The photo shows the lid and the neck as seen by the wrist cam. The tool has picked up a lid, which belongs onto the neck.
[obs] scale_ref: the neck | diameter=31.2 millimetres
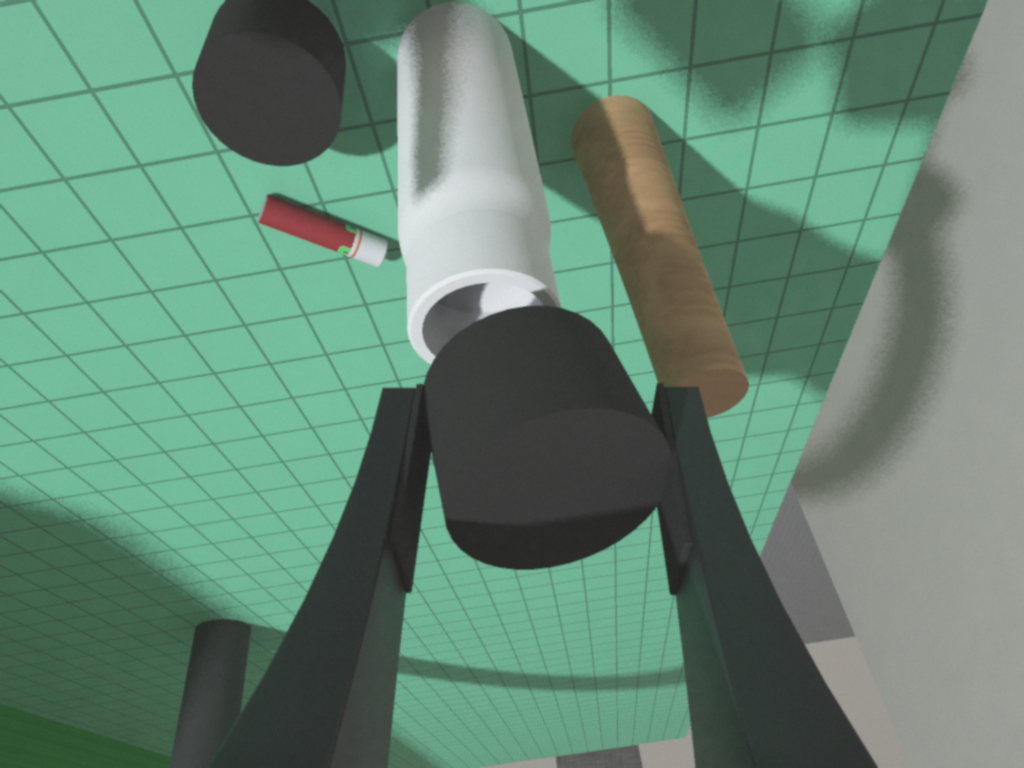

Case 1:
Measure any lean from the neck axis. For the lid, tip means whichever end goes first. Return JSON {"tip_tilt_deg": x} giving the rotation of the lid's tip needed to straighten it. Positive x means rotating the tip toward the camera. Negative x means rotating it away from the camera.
{"tip_tilt_deg": 11}
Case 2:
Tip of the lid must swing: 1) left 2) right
2
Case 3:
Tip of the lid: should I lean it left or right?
Right.
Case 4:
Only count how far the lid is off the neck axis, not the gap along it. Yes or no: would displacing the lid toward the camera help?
Yes
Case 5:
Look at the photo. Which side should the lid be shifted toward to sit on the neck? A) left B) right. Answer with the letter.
A
